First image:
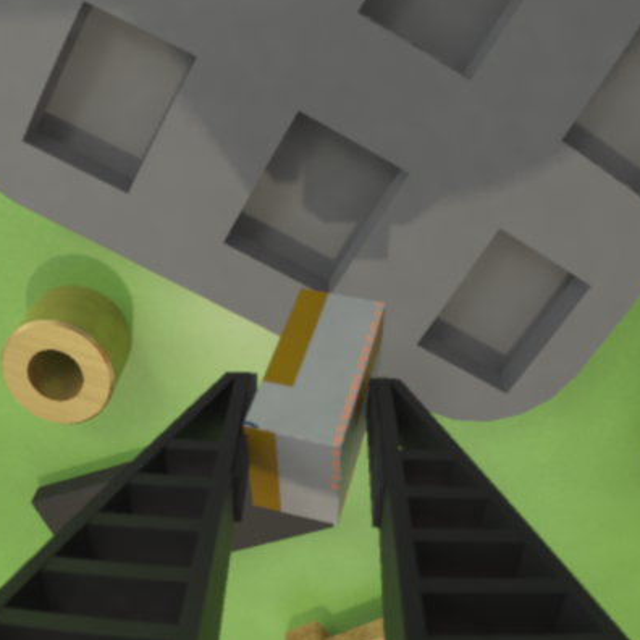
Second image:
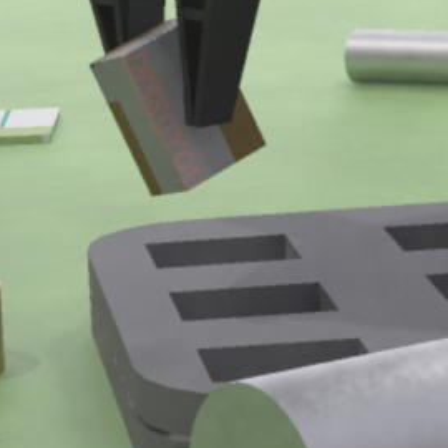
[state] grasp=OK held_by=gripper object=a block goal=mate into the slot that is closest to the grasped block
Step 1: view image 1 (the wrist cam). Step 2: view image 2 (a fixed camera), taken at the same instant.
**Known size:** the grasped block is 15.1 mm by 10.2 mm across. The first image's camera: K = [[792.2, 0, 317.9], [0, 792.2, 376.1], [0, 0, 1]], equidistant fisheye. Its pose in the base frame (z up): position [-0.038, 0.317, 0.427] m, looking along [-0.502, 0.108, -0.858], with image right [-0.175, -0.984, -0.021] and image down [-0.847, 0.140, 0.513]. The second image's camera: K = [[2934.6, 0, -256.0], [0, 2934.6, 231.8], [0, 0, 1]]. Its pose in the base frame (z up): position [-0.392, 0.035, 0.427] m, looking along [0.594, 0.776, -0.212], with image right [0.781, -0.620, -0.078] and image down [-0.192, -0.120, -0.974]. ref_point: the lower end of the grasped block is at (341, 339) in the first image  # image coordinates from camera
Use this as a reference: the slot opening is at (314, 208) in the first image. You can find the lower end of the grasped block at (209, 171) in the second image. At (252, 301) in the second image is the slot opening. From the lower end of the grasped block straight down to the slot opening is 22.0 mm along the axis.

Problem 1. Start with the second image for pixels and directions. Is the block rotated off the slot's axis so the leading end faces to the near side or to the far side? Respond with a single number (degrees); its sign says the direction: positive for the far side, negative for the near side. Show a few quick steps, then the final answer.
If it were straight, the block would be seen about 78° from end-on
It's seen about 80° from end-on
Its back end leans 80 - 78 = 2° to the far side, so its leading end points to the near side
Answer: -2
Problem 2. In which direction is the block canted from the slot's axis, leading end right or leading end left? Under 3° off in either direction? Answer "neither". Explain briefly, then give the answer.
Leading end at (209, 171)
20 mm back along its center line: (150, 47)
If it were straight, that would be at (202, 34)
The difference has a component of 52.9 px left
At about 7.02 px/mm, that's 52.9 / 7.02 = 7.5 mm
Its back end leans asin(7.5 / 20) = 22° that way, so its leading end points right
Answer: Right
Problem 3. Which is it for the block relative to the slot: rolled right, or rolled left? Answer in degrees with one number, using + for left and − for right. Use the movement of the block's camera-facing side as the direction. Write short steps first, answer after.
Across its leading end, its midline runs from (169, 194) to (248, 148)
Matched to the slot, that would run from (161, 193) to (256, 148)
So it's rolled about 27° right
Answer: -27
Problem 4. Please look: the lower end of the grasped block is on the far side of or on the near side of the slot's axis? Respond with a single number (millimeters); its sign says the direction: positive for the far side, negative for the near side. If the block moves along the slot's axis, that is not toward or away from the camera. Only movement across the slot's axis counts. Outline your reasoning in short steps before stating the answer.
The second image: leading end at (209, 171), slot at (252, 301)
The first image: leading end at (341, 339), slot at (314, 208)
Let g be the gap along the axis, d the offset away from the second image's camera, and s the offset to the right in the second image
s ≈ -5.4 mm
In the second image it looks 19.1 mm out along the axis: 0.97 g + 0.24 d = 19.1
In the first image it looks 4.7 mm across the axis (right is positive): -0.84 d + 0.54 s = 4.7
Solving: g = 21.9 mm, d = -9.1 mm
Answer: -9.1
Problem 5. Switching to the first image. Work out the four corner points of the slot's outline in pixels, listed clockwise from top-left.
(298, 110), (409, 173), (328, 298), (222, 242)
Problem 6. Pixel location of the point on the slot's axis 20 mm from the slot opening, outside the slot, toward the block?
(310, 260)
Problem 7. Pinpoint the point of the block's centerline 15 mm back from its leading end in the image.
(309, 431)
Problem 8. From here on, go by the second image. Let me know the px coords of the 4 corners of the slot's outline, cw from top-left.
(168, 292), (319, 282), (339, 310), (182, 321)
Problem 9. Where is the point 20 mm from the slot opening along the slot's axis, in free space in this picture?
(246, 170)
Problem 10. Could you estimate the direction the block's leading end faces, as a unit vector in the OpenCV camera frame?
[0.44, 0.89, 0.12]
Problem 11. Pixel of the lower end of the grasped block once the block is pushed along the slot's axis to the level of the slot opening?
(215, 317)
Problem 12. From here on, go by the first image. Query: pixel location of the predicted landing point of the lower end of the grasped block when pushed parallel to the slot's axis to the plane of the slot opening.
(340, 270)
